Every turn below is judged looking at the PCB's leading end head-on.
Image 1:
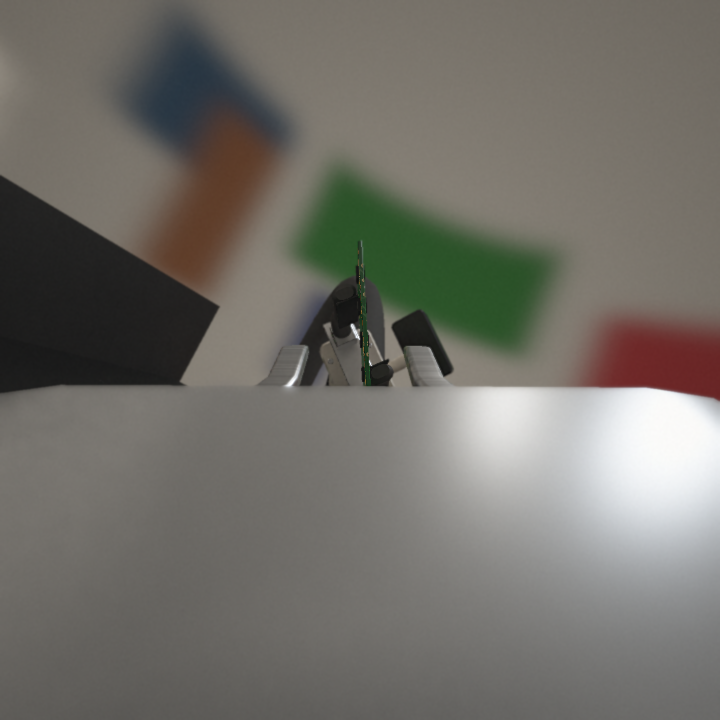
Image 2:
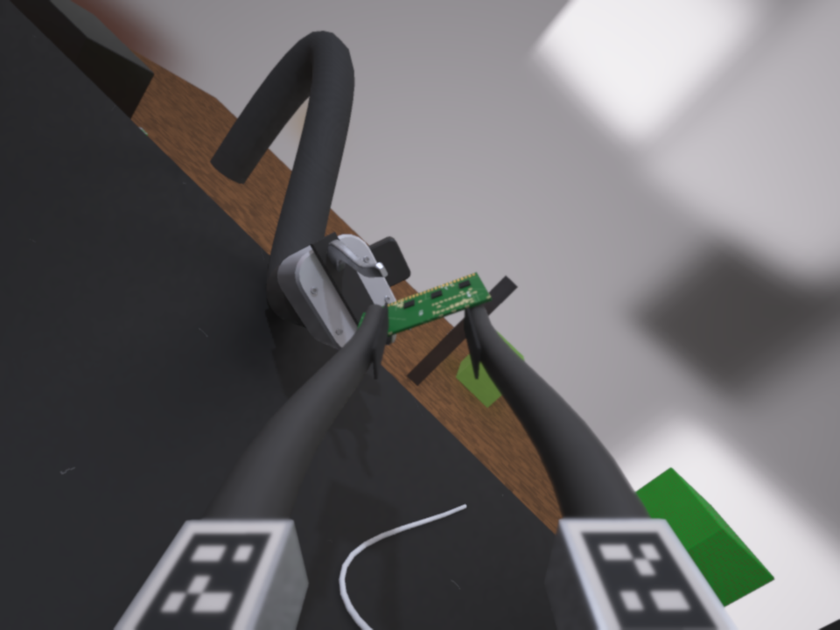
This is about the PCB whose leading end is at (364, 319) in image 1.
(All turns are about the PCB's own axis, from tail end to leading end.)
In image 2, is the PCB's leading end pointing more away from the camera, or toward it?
Away
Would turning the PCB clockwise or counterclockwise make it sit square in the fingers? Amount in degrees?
Counterclockwise, 21°
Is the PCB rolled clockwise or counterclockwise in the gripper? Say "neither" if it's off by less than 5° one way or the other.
Clockwise
